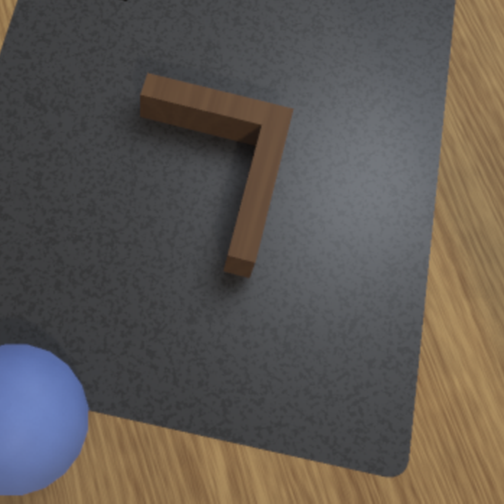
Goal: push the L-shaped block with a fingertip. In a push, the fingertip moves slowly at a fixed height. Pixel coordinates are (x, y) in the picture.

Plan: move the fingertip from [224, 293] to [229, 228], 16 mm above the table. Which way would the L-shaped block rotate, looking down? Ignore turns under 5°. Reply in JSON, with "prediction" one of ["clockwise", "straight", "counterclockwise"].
{"prediction": "straight"}
